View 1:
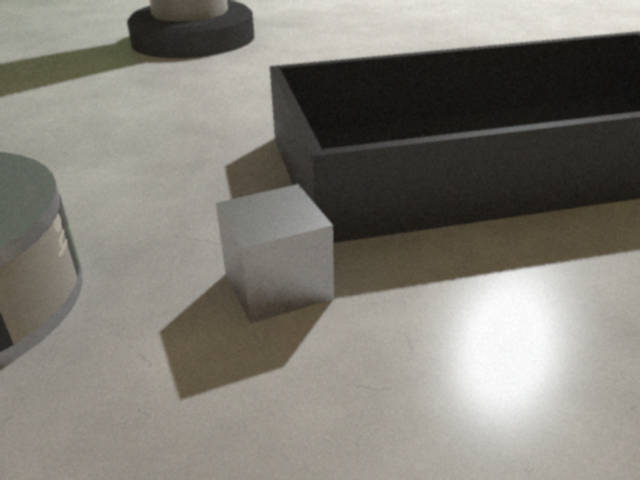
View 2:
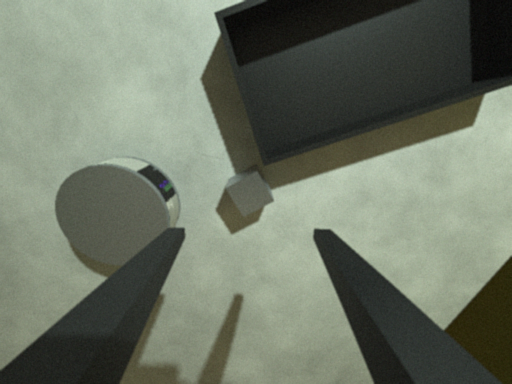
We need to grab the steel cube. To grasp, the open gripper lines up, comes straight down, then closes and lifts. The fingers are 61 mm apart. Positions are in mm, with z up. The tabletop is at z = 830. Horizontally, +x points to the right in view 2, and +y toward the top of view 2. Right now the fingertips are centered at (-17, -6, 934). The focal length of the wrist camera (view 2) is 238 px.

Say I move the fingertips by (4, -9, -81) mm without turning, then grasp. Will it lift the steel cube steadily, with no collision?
Yes.

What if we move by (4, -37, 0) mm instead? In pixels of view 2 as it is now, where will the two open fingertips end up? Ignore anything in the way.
(198, 295) and (314, 295)
